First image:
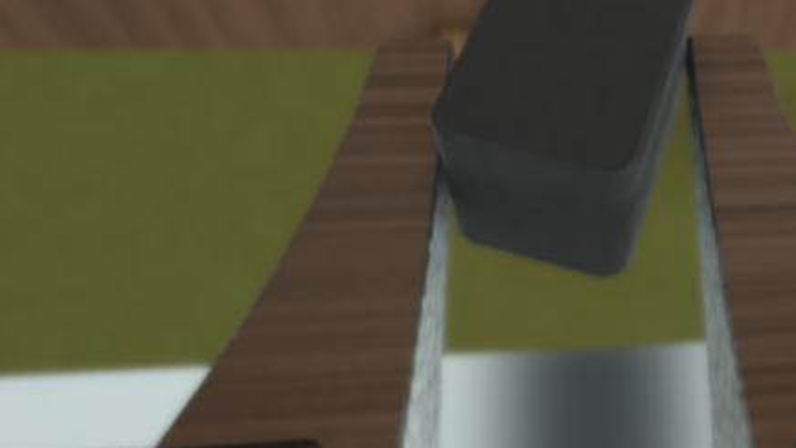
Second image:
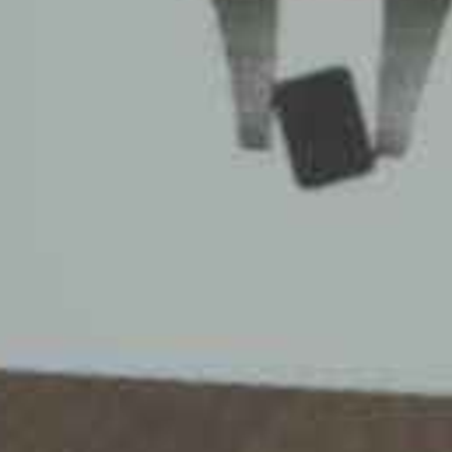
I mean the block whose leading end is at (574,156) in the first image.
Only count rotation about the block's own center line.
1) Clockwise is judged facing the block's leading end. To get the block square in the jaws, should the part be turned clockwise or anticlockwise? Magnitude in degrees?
19° clockwise
